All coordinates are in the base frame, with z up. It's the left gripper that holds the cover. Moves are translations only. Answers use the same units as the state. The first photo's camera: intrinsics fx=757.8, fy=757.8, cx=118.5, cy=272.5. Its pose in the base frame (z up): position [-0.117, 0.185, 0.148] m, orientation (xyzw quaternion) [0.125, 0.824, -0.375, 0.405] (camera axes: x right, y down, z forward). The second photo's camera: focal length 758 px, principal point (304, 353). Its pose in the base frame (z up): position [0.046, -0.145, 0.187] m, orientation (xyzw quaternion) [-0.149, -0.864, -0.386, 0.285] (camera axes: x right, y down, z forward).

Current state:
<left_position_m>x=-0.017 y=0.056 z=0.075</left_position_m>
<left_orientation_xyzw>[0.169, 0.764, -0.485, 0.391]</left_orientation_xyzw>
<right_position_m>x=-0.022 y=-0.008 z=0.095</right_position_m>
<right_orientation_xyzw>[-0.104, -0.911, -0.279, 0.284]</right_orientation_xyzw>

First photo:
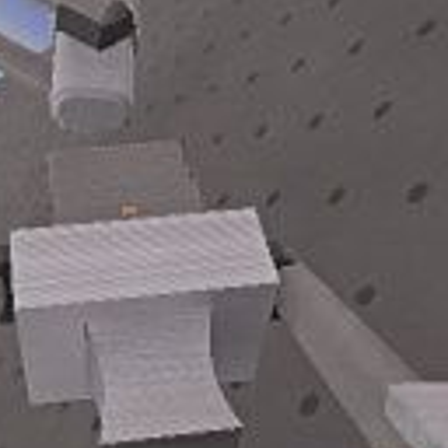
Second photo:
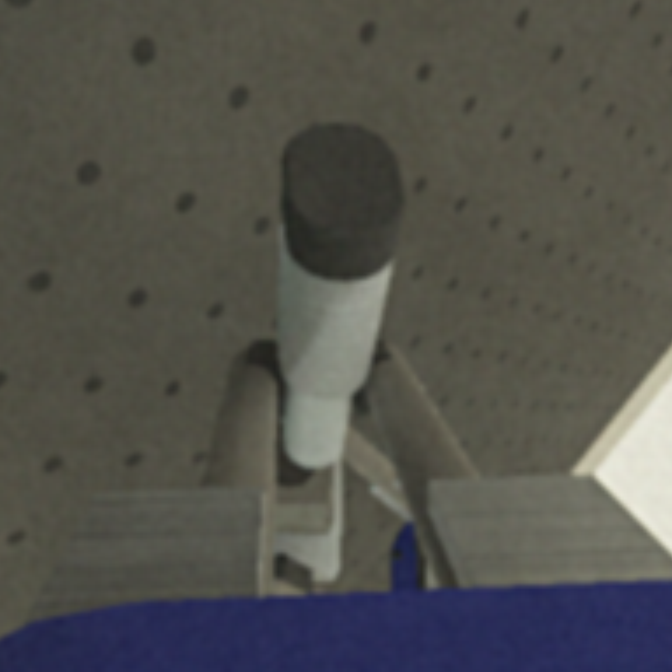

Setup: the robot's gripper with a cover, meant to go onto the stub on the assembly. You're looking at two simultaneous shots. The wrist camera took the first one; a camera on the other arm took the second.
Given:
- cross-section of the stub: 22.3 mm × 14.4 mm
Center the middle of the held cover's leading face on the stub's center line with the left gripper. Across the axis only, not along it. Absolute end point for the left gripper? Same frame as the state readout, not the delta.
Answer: x=-0.017 y=0.057 z=0.083
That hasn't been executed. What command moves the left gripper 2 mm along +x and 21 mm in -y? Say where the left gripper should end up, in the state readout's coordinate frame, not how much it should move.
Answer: x=-0.015 y=0.035 z=0.075
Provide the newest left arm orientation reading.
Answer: [0.169, 0.764, -0.485, 0.391]
